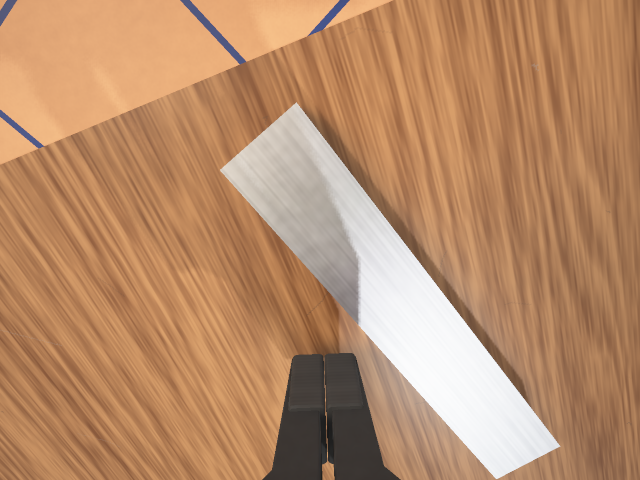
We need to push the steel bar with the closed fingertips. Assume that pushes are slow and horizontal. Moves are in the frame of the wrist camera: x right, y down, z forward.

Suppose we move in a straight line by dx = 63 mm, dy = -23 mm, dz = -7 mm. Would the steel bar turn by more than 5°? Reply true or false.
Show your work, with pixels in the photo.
The push goes from (324, 380) to (532, 313).
In the photo, it goes mostly right.
The center of mass is at (409, 315). Projected to the push's height, it's at (413, 321).
The push's line passes below the center of mass.
Pushing right, below the center of mass, turns it counterclockwise.
Answer: true

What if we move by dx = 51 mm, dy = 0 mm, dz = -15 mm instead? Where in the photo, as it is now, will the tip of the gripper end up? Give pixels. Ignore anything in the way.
(506, 402)

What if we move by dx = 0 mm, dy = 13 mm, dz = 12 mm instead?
(324, 401)

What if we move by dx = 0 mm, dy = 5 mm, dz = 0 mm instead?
(324, 395)

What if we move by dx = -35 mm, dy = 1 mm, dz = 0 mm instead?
(215, 384)

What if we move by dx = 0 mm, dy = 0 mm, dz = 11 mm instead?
(324, 367)
